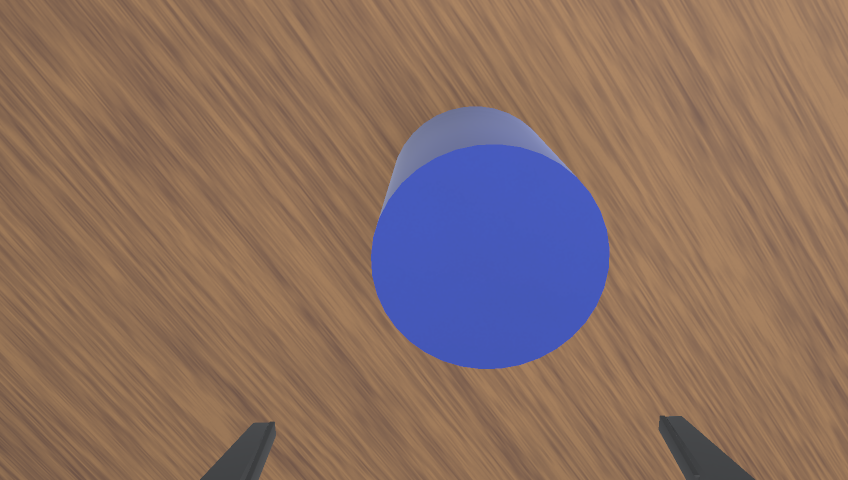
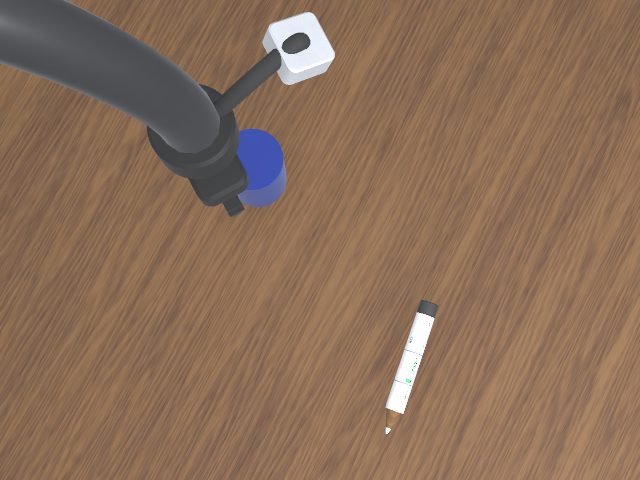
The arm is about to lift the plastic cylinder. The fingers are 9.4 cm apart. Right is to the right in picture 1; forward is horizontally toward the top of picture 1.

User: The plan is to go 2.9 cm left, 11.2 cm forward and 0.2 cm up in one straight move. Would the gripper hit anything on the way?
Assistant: No.
